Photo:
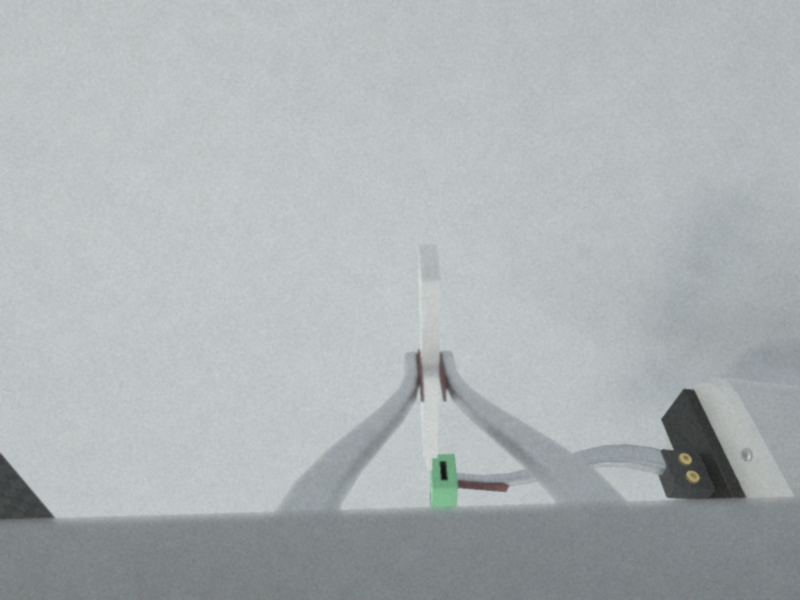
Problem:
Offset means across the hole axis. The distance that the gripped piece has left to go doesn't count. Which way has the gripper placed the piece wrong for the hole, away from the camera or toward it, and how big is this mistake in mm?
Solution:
Toward the camera, 4 mm.

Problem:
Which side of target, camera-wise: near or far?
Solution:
Near.

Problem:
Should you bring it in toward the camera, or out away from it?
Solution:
Out away from it

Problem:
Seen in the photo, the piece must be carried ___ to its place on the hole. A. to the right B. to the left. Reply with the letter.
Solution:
A

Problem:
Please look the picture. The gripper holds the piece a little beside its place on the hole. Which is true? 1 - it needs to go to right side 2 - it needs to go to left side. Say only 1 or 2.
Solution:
1

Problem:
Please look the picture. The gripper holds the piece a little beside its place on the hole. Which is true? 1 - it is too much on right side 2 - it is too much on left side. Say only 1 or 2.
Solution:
2
